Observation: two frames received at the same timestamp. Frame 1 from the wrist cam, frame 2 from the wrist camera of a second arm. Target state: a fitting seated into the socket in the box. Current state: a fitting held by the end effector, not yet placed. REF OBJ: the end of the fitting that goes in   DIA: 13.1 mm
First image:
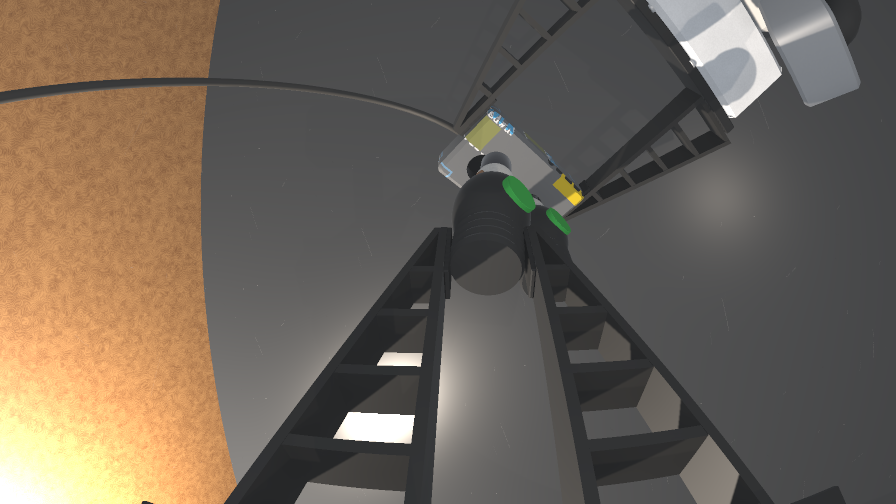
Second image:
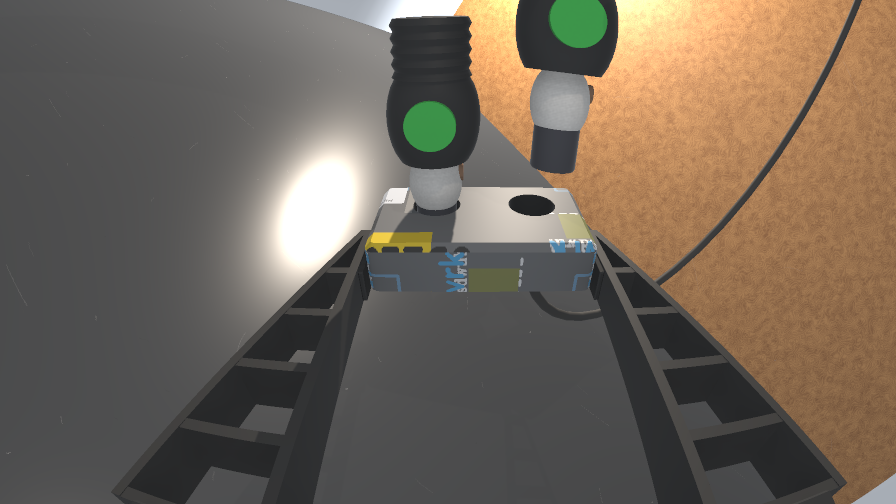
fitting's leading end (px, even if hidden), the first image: [496, 164]
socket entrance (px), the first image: [482, 169]
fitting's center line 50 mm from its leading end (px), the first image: [489, 230]
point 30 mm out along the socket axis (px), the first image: [486, 198]
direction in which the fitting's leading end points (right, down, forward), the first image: [0.12, -0.61, 0.78]
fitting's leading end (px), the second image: [552, 167]
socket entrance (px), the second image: [531, 204]
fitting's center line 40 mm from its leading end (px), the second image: [566, 27]
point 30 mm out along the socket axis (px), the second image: [538, 115]
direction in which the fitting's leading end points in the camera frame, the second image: [-0.05, 0.89, 0.46]
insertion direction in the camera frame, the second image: [0.01, 0.83, 0.56]
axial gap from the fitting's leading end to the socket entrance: 17.6 mm
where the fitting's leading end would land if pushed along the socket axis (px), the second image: [546, 220]
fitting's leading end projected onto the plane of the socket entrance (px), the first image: [492, 150]

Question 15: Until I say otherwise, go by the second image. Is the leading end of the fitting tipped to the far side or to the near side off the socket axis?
near side

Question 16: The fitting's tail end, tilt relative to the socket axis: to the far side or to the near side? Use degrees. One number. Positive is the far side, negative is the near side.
7

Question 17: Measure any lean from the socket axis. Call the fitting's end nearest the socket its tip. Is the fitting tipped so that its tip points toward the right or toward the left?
Its tip points toward the left.

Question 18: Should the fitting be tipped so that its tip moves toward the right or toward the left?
Its tip should move toward the right.

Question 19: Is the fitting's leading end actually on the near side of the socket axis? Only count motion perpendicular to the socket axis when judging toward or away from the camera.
yes

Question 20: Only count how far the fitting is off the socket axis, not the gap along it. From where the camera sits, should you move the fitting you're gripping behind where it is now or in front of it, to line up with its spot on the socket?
Behind

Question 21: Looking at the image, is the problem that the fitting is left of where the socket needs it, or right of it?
It's right of it.

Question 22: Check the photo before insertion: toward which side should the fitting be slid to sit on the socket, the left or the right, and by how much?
The left, 5.2 mm

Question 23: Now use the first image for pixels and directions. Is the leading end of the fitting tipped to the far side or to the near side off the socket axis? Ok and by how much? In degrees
near side, 1°

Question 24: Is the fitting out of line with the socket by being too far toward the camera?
Yes
